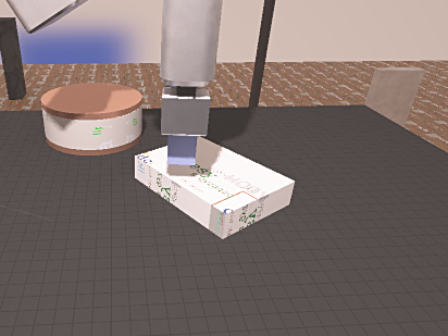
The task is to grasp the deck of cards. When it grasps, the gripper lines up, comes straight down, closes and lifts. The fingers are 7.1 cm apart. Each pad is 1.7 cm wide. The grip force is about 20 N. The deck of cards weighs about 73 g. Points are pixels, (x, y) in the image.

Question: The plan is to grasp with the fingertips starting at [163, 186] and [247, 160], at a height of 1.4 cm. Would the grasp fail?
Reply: No.
